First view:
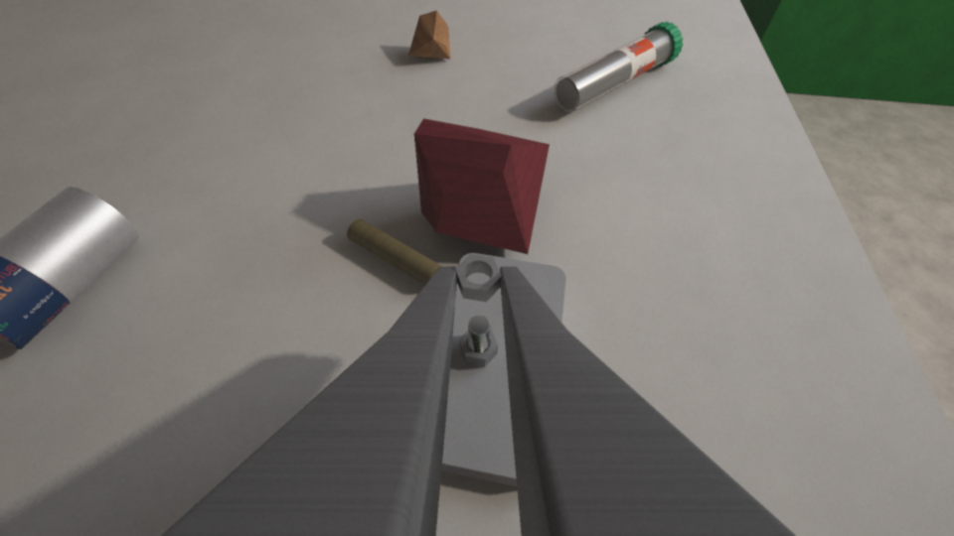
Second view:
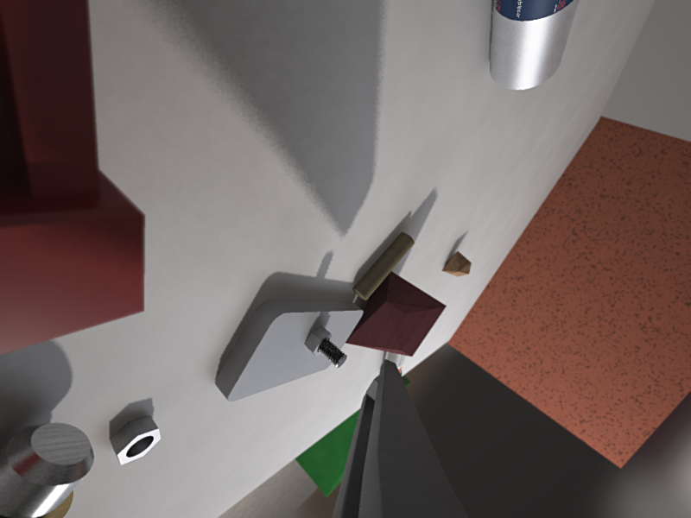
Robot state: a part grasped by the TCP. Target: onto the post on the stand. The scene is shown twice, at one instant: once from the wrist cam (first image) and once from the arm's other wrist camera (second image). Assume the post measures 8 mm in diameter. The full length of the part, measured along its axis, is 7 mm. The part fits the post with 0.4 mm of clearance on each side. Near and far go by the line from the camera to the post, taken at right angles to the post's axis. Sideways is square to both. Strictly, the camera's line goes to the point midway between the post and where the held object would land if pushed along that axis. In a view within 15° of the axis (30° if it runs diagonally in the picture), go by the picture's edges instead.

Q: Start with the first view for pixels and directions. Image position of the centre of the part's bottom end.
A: (478,283)

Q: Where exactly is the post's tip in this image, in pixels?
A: (479,324)

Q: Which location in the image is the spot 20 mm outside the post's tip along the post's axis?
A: (480,292)

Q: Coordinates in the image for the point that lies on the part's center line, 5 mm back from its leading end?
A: (478,275)

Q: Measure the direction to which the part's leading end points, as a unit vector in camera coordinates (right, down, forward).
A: [0.00, 0.57, 0.82]

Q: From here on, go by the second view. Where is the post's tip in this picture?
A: (342,361)

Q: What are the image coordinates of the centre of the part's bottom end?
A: (375,382)

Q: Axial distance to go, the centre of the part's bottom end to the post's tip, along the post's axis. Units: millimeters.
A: 18 mm

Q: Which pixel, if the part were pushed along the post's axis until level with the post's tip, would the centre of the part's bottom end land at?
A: (347,358)

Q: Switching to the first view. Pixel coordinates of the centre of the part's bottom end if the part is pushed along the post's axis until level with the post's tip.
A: (477,313)

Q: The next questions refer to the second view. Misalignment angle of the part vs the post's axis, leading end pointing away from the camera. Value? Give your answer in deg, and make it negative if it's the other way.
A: 2

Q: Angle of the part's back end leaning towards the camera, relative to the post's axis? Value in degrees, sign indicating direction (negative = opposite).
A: 2

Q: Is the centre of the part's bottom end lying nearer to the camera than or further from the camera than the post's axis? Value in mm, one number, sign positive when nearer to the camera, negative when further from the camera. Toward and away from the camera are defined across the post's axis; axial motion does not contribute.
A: -3

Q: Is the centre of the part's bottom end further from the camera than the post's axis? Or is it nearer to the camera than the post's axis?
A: further

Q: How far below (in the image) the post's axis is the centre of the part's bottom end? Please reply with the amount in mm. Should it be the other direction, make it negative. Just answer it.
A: -3

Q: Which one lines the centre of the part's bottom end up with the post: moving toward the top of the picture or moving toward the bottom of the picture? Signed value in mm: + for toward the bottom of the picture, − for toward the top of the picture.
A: 3
